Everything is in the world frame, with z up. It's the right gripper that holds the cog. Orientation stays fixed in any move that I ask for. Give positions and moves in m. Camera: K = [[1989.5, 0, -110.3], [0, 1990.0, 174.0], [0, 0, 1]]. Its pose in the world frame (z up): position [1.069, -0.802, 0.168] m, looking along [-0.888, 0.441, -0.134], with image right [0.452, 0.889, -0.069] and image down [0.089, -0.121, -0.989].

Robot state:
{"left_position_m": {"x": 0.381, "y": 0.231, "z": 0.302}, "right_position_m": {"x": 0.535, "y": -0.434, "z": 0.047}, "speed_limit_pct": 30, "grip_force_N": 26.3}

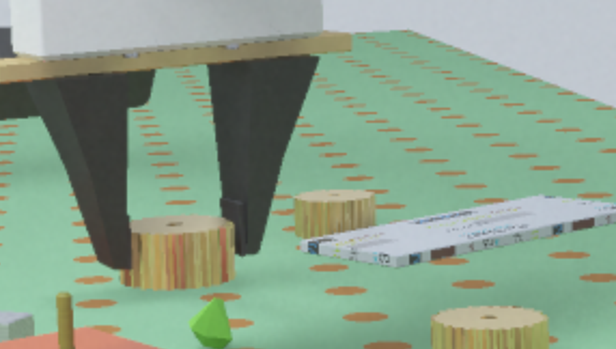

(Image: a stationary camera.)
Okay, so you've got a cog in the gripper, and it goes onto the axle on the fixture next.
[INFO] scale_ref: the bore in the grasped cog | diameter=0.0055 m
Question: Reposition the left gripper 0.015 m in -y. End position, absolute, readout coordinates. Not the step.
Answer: {"x": 0.381, "y": 0.216, "z": 0.302}
